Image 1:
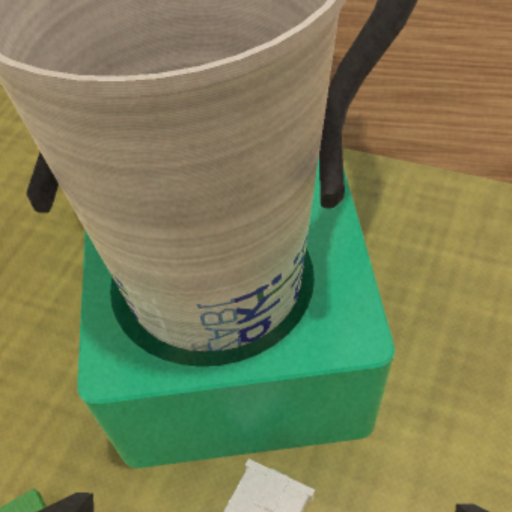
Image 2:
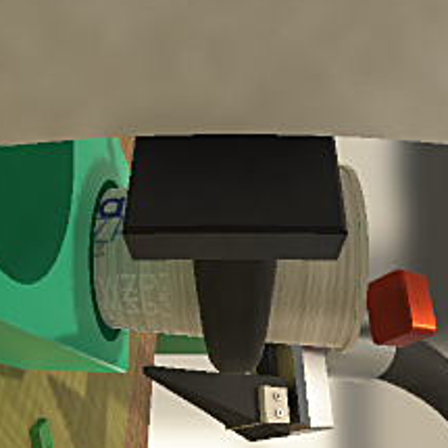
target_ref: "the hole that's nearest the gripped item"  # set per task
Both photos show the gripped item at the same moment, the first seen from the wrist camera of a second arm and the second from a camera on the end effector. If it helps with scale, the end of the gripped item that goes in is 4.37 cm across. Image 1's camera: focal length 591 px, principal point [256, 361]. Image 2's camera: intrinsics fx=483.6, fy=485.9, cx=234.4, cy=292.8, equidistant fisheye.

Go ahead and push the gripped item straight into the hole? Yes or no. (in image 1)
Yes. It's lined up and straight, so slide it straight in.
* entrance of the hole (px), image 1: [211, 278]
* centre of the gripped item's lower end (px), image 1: [213, 277]
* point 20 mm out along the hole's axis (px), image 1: [200, 221]
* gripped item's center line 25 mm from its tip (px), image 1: [199, 202]
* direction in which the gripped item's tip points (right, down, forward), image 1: [0.06, 0.51, 0.86]
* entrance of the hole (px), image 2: [112, 260]
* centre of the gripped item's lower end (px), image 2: [113, 258]
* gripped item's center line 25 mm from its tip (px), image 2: [191, 257]
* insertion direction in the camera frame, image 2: [-1.00, 0.00, 0.00]
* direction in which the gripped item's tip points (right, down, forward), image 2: [-1.00, 0.00, 0.00]
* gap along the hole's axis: 0 mm
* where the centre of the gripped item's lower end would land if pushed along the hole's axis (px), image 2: [112, 258]
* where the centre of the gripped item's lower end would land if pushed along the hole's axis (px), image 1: [213, 277]
